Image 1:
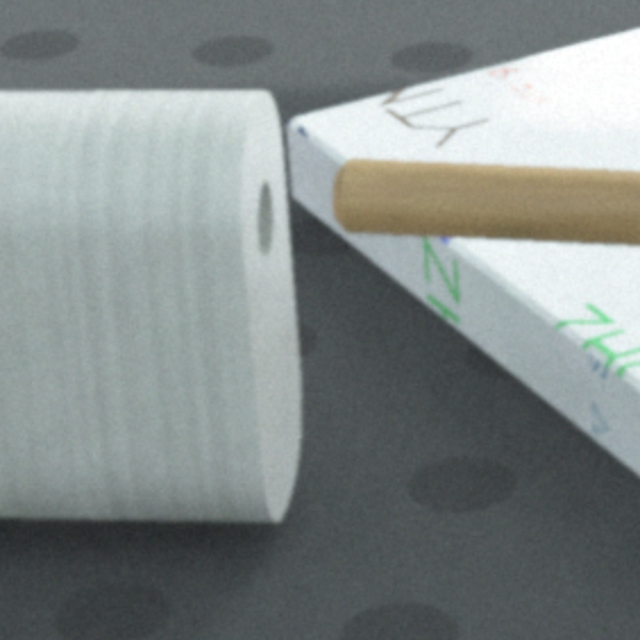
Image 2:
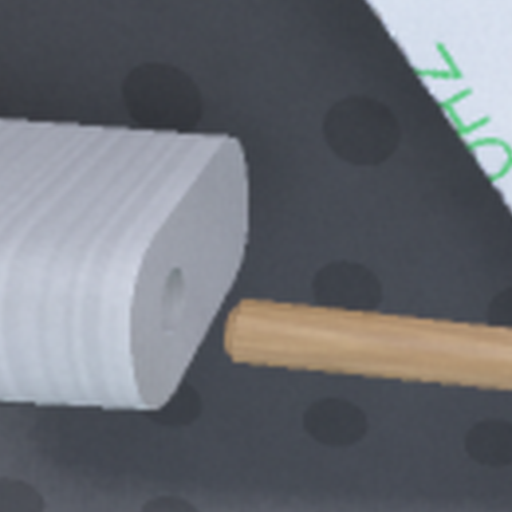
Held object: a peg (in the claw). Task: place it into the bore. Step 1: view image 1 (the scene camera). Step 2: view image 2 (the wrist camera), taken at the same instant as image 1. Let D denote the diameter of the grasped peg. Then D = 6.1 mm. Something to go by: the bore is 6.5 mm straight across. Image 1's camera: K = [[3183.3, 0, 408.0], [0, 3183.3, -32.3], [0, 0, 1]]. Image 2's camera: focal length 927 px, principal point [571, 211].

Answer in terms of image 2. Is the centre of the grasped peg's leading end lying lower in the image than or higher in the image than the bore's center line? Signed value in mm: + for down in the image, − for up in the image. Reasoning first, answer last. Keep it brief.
Tip at [230, 329], bore at [173, 301]
Gap along the axis ≈ 6.3 mm
Pushed straight in, it lands at [164, 325]
Its miss has a component of 24.3 px down in the image
Scale that way ≈ 10.26 px/mm
Offset = 24.3 / 10.26 = 2.4 mm
Final answer: 2.4

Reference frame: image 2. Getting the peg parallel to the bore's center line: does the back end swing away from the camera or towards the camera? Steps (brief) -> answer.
If it were straight, the peg would be seen about 74° from end-on
It's seen about 78° from end-on
Its back end leans 78 - 74 = 4° away from the camera, so its tip points towards the camera
Final answer: towards

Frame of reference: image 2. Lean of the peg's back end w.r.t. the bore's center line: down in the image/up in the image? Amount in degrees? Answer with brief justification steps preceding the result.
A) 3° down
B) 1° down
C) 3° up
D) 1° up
Tip at [230, 329]
20 mm back along its center line: [435, 351]
If it were straight, that would be at [436, 342]
The difference has a component of 8.7 px down in the image
At about 10.13 px/mm, that's 8.7 / 10.13 = 0.9 mm
Its back end leans asin(0.9 / 20) = 3° that way, so its tip points up in the image
Final answer: A

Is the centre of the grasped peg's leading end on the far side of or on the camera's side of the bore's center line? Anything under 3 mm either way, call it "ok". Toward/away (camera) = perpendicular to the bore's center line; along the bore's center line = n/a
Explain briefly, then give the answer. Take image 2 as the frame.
Image 2: tip at [230, 329], bore at [173, 301]
Image 1: tip at [338, 194], bore at [265, 220]
Let g be the gap along the axis, d the offset away from image 2's camera, and s the offset downward in image 2
s ≈ 2.4 mm
In image 2 it looks 5.5 mm out along the axis: 0.95 g + 0.32 d = 5.5
In image 1 it looks -2.1 mm across the axis (down is positive): 0.98 d - 0.2 s = -2.1
Solving: g = 6.3 mm, d = -1.7 mm
Final answer: ok
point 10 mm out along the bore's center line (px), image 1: [386, 220]
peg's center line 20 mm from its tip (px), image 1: [583, 206]
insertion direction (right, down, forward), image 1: [-0.99, 0.01, 0.15]
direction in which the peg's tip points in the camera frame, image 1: [-0.98, -0.03, 0.20]
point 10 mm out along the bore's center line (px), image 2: [275, 308]
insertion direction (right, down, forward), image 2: [-0.99, -0.07, -0.07]
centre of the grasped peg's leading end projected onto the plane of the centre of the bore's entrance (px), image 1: [261, 194]
